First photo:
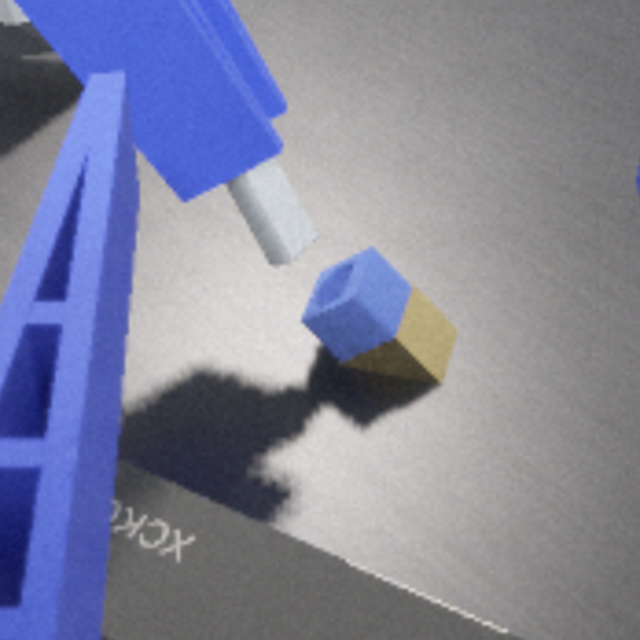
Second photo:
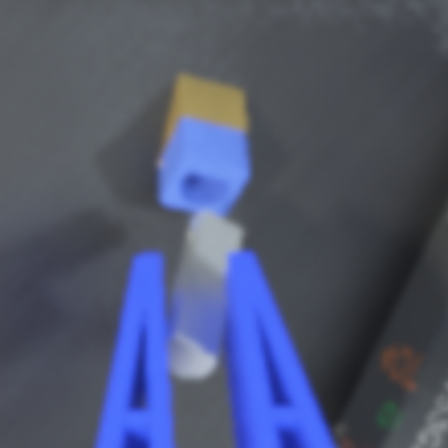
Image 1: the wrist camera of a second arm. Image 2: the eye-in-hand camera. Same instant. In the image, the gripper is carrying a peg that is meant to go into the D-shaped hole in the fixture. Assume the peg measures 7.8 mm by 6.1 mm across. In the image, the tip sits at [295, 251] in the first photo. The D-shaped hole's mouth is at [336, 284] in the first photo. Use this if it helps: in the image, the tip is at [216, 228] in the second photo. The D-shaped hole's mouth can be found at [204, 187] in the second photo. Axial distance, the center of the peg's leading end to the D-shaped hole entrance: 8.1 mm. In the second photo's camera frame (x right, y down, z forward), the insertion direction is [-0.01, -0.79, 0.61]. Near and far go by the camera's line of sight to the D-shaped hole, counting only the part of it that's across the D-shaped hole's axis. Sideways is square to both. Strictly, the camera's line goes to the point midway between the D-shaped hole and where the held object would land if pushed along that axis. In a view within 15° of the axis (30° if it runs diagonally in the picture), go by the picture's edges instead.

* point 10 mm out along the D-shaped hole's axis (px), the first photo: [289, 236]
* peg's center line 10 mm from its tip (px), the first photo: [260, 188]
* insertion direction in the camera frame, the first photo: [0.66, 0.69, 0.31]
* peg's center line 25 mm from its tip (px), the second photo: [191, 337]
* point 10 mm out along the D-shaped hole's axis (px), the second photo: [208, 235]
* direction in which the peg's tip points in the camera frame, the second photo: [0.18, -0.63, 0.76]
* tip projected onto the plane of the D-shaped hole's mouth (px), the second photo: [213, 189]
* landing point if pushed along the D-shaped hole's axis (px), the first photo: [334, 291]
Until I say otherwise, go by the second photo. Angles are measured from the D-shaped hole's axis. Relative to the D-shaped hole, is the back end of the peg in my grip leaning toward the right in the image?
No
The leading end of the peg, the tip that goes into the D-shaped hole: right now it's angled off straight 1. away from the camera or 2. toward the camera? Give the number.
1
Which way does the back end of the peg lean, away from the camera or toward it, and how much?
Toward the camera, 13 degrees.
